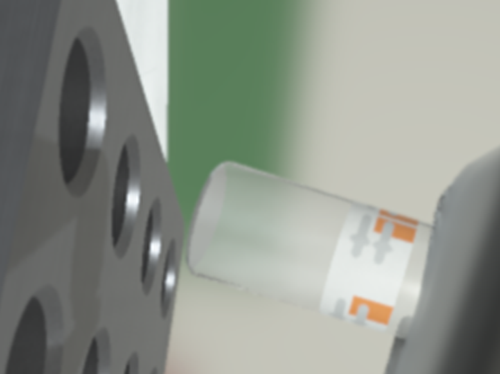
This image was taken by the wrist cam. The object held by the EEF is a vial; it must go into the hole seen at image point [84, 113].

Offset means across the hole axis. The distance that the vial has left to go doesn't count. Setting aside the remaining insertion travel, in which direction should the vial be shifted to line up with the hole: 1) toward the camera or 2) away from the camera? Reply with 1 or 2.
1
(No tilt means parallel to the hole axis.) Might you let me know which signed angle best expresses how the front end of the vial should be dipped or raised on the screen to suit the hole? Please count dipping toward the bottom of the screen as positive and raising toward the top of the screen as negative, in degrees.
+10°
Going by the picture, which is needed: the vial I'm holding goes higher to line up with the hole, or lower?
higher
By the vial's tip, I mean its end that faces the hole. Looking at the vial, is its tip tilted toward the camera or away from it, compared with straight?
away
